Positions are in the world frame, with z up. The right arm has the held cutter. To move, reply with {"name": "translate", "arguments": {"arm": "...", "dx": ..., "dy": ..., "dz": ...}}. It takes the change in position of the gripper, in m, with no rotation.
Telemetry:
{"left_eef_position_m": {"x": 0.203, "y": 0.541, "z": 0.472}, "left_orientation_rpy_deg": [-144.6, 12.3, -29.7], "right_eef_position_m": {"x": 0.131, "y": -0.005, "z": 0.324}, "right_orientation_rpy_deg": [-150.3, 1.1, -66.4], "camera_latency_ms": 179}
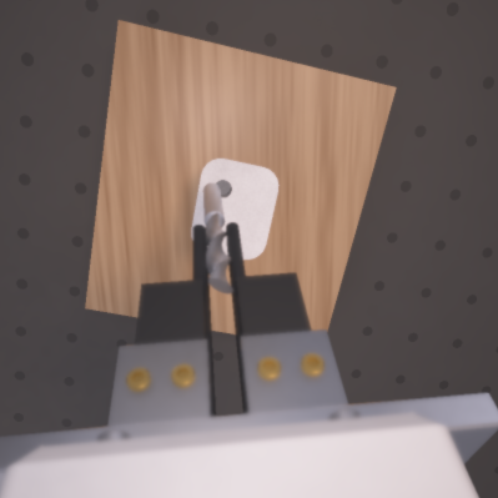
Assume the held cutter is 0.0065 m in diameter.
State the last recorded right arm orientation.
[-150.3, 1.1, -66.4]
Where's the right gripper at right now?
{"x": 0.131, "y": -0.005, "z": 0.324}
